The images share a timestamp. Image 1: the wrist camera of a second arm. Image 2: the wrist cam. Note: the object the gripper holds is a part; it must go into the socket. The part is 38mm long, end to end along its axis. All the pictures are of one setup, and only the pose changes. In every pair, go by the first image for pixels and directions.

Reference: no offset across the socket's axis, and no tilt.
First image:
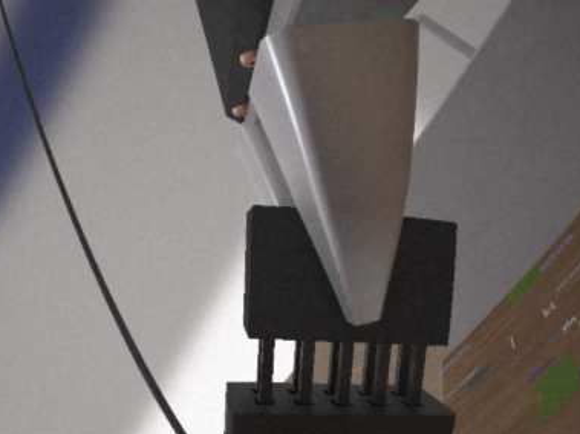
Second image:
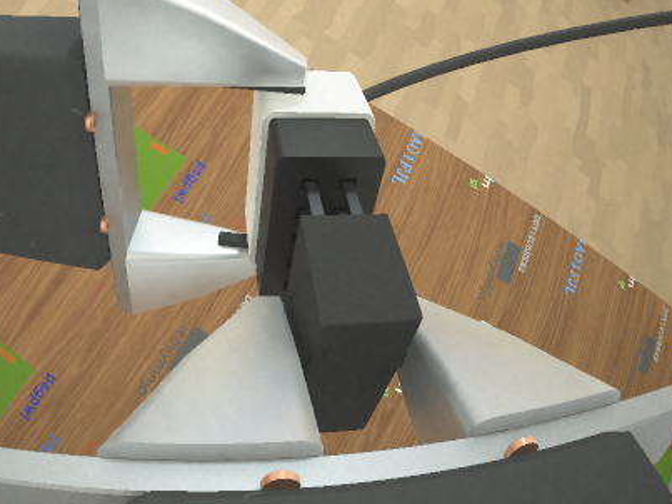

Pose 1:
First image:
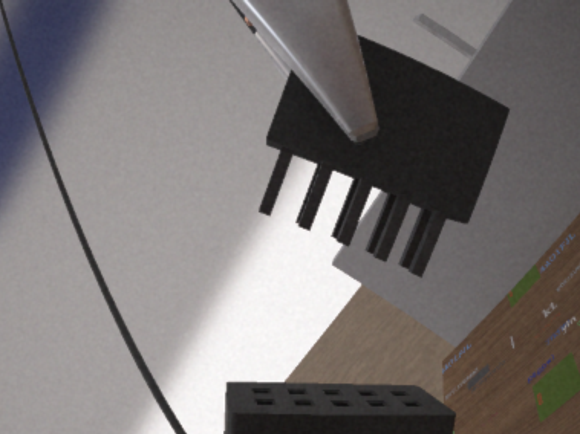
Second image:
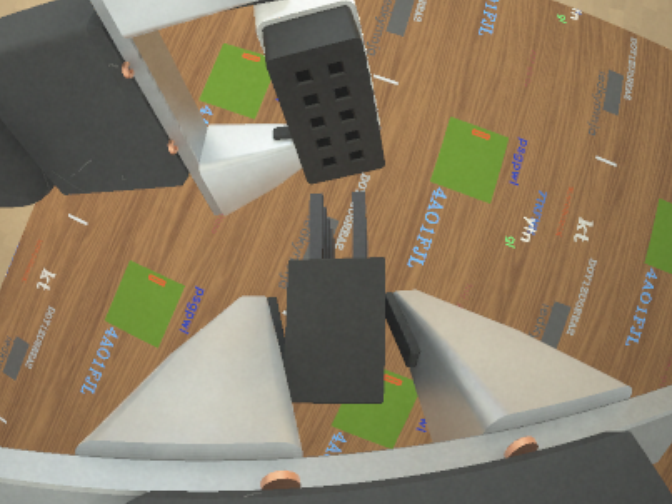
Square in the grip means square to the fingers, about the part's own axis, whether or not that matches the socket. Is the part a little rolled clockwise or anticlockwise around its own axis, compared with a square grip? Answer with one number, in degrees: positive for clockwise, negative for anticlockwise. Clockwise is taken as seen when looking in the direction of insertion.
-18
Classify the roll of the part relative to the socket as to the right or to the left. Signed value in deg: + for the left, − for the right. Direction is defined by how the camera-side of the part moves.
4
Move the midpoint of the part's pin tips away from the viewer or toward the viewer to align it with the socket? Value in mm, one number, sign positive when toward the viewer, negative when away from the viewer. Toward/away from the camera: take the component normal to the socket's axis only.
-2
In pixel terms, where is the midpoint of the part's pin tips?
(339, 241)
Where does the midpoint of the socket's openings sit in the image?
(337, 397)
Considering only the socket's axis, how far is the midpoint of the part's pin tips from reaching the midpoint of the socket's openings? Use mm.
33 mm

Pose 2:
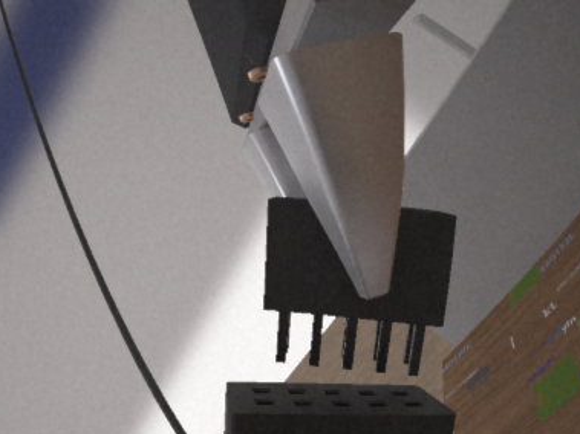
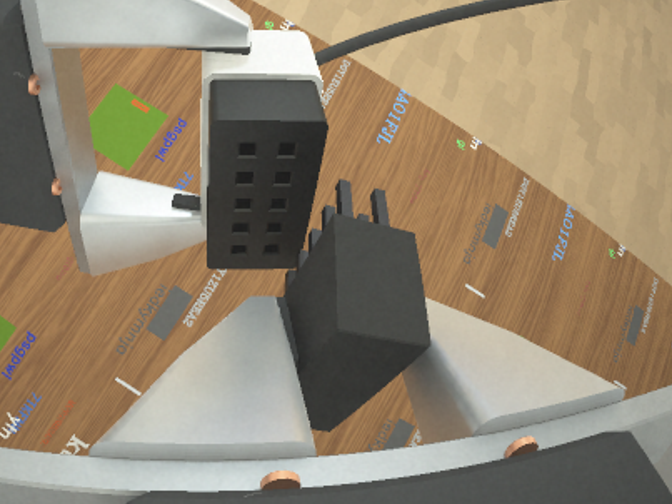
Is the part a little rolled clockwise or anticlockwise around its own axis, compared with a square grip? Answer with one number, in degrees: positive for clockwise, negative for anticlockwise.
12
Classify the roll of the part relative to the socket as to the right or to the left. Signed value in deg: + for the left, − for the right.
12
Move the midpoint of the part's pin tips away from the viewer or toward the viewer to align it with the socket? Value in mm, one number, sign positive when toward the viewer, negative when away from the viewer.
17
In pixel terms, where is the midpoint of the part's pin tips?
(346, 362)
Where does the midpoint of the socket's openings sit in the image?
(337, 397)
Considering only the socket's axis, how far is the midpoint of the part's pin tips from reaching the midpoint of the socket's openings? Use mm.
4 mm

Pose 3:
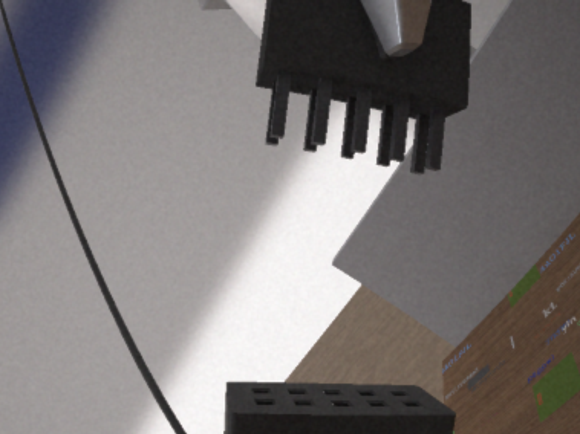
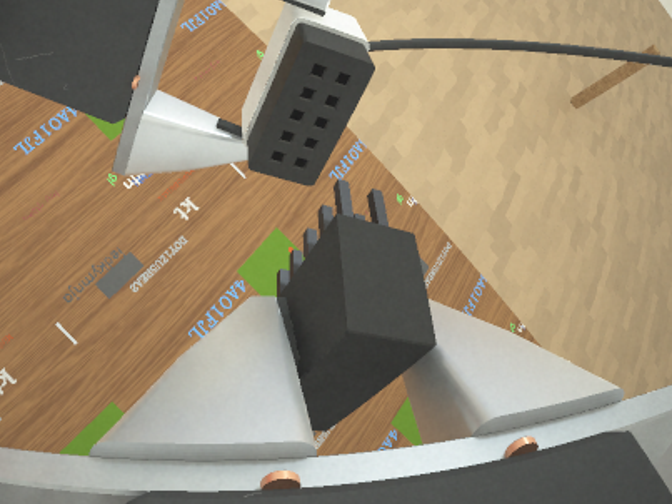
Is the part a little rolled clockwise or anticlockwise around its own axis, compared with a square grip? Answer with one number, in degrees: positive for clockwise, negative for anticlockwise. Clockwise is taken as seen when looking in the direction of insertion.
16
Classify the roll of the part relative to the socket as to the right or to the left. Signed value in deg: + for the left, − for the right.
-1
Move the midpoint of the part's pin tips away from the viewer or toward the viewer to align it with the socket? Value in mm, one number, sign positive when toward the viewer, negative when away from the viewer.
-2
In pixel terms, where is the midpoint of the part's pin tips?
(352, 154)
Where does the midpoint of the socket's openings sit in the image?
(337, 397)
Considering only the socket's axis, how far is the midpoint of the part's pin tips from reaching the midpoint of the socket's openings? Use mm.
51 mm

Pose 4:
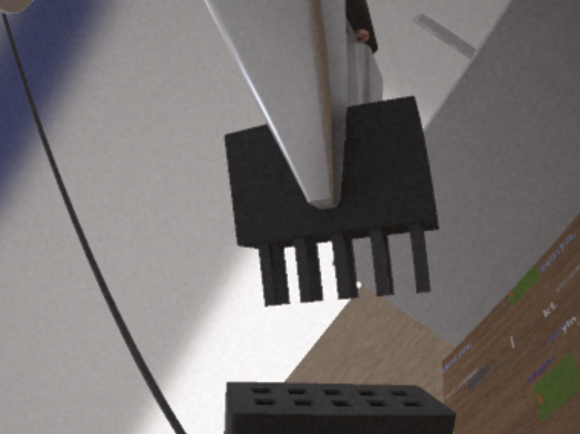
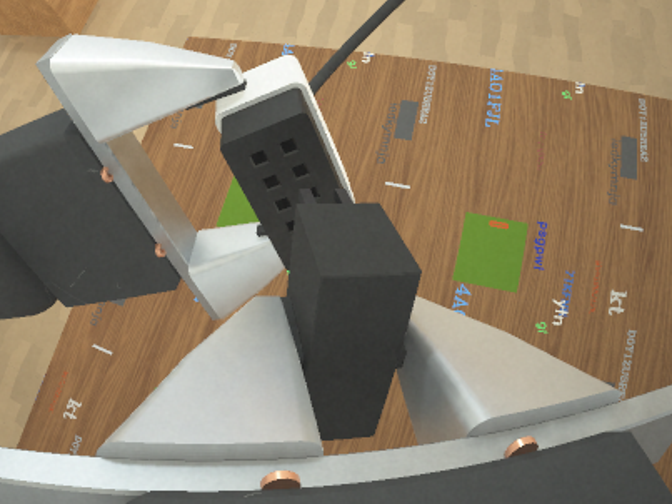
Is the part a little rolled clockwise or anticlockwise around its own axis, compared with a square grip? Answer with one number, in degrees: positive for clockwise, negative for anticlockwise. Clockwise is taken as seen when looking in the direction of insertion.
0
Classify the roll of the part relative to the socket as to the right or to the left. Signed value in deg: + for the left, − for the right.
27
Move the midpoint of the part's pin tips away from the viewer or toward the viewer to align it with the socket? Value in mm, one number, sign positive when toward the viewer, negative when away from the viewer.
2
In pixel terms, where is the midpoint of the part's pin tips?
(348, 298)
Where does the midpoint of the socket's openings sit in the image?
(337, 397)
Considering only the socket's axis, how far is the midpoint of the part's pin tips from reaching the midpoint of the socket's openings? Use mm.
21 mm
